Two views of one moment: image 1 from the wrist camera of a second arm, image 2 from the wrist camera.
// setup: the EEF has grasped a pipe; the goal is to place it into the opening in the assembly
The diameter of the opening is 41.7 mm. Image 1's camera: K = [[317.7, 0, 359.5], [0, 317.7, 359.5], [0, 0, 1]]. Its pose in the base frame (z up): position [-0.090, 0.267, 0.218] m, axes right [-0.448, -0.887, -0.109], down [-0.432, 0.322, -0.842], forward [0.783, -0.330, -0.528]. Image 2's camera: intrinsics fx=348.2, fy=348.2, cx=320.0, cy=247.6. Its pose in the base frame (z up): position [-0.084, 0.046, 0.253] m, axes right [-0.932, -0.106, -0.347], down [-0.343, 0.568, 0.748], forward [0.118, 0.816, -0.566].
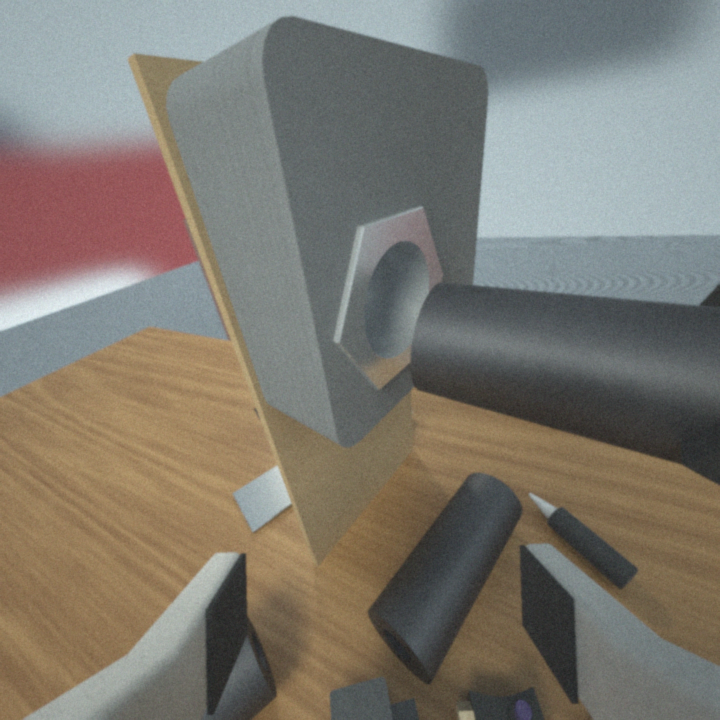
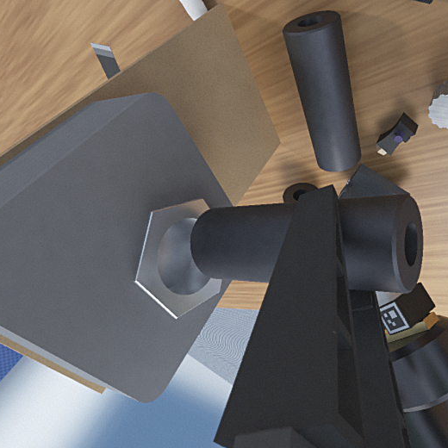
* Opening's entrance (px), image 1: [400, 302]
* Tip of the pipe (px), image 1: [433, 338]
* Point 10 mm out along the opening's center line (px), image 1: [425, 307]
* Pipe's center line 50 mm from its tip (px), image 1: [608, 370]
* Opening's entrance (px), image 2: [190, 256]
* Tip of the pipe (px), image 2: [219, 243]
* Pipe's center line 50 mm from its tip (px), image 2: [295, 243]
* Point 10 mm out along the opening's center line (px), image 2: [204, 258]
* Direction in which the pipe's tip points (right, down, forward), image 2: [-0.86, -0.01, 0.51]
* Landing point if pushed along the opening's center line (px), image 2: [201, 241]
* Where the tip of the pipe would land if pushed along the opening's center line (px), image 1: [401, 330]

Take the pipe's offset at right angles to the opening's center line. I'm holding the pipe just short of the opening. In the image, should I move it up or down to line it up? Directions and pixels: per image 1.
up

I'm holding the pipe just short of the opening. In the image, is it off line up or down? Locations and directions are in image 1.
down

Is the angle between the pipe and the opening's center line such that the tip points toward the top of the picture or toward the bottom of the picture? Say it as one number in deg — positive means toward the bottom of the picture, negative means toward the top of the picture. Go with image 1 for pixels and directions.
3

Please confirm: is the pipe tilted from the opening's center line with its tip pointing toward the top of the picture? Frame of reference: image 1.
No

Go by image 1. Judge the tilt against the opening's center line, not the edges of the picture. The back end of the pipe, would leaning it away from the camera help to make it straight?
No

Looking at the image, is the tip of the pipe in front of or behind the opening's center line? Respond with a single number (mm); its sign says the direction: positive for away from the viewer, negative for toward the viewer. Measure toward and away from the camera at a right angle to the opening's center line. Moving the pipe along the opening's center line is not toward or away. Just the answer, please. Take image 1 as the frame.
5.4

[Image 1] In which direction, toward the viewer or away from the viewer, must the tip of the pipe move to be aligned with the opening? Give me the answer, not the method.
Toward
